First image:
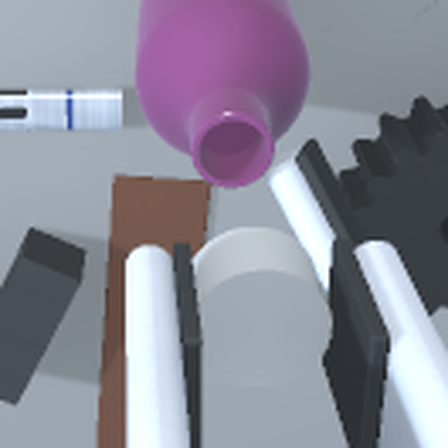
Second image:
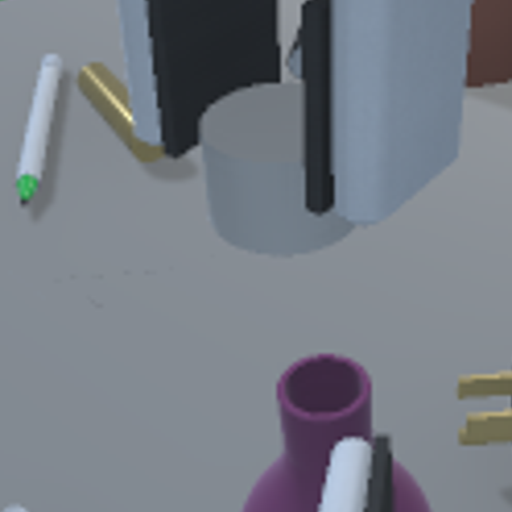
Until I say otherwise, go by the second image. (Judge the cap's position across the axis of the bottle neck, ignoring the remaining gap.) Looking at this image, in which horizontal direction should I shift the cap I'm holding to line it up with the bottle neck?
To the right.
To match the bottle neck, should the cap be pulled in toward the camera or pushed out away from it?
Pushed out
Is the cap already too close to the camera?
Yes
